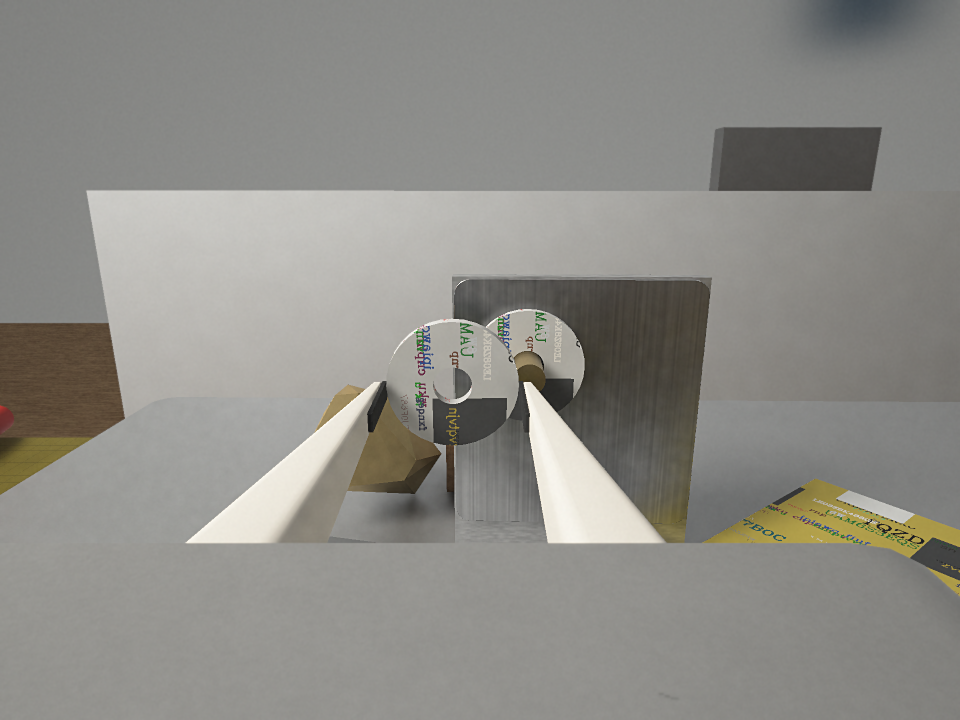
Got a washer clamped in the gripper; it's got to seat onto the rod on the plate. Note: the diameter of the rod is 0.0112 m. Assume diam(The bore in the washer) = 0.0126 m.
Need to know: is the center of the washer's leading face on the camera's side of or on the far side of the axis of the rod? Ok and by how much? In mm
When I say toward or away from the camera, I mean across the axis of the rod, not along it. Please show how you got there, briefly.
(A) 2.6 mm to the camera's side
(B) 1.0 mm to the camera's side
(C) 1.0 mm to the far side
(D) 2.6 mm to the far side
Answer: Leading end at (453, 381), rod at (529, 379)
Gap along the axis ≈ 11.7 mm
Pushed straight on, it lands at (455, 371)
Its miss has a component of 7.3 px towards the camera
Scale that way ≈ 2.76 px/mm
Offset = 7.3 / 2.76 = 2.6 mm
=> A

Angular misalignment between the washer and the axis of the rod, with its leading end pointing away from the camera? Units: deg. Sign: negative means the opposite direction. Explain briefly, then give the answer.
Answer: Leading end at (453, 381)
10 mm back along its center line: (452, 392)
If it were straight, that would be at (450, 391)
The difference has a component of 1.9 px away from the camera
At about 3.05 px/mm, that's 1.9 / 3.05 = 0.6 mm
Its tail end leans asin(0.6 / 10) = 3° that way, so its leading end points towards the camera
=> -3

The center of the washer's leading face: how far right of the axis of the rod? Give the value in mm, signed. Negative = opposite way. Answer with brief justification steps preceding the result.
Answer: Leading end at (453, 381), rod at (529, 379)
Gap along the axis ≈ 11.7 mm
Pushed straight on, it lands at (455, 371)
Its miss has a component of 74.3 px left
Scale that way ≈ 2.89 px/mm
Offset = 74.3 / 2.89 = 25.7 mm
=> -25.7

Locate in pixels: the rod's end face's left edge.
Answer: (513, 379)

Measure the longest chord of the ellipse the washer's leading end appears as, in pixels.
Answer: 130 px

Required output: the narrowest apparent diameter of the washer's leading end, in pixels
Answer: 120 px

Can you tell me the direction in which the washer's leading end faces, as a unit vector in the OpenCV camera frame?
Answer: [-0.02, -0.33, 0.94]

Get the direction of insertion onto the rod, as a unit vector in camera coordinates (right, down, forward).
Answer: [0.03, -0.27, 0.96]
